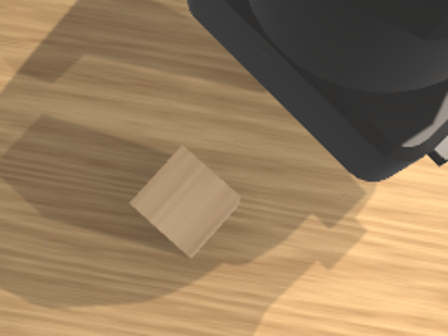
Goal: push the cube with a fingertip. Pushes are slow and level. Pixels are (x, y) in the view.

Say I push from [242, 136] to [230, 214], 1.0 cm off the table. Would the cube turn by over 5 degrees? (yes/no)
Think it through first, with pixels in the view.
In the view, it goes mostly down.
The center of mass is at [186, 204].
The push's line passes right of the center of mass.
Pushing down, right of the center of mass, turns it clockwise.
Answer: yes
